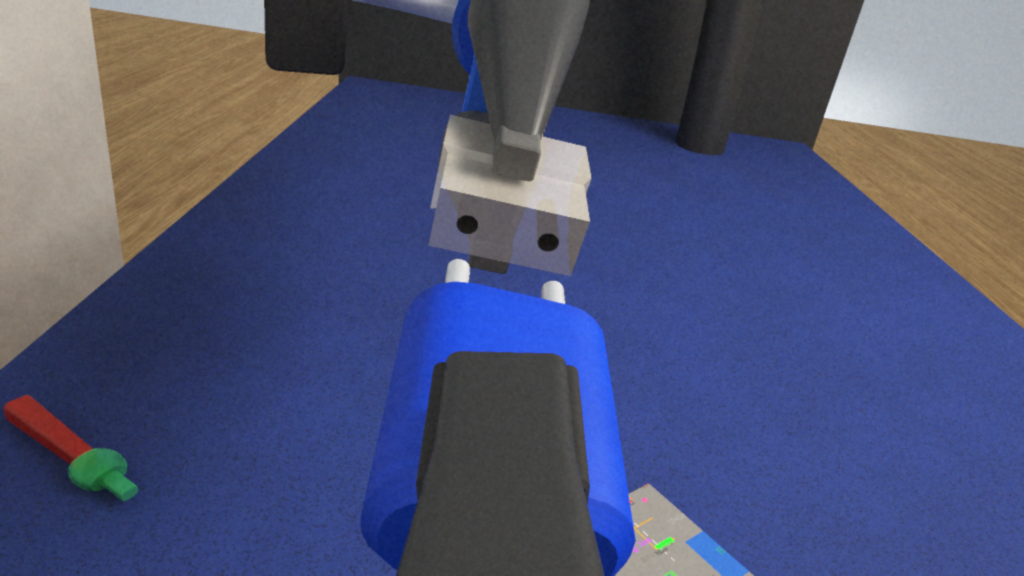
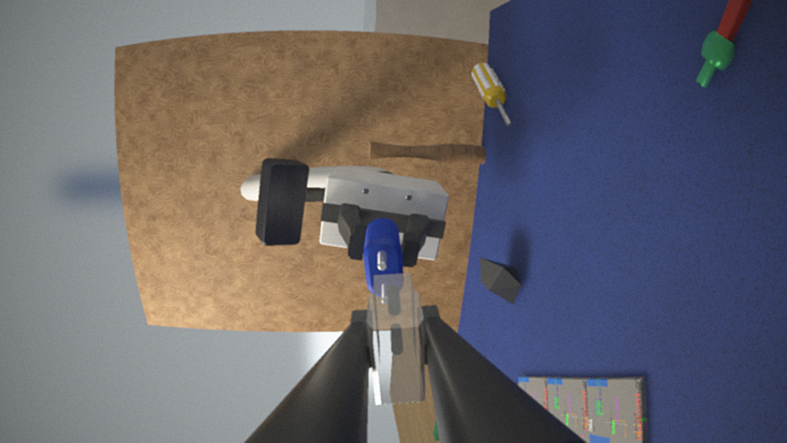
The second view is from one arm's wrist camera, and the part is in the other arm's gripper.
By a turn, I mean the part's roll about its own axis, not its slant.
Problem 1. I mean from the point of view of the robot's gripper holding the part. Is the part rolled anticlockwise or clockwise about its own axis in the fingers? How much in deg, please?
14 deg clockwise

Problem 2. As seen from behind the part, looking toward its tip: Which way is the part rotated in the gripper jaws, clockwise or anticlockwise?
clockwise

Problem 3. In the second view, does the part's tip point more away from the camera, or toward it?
toward

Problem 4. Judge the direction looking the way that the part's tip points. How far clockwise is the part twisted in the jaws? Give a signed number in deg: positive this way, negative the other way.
14
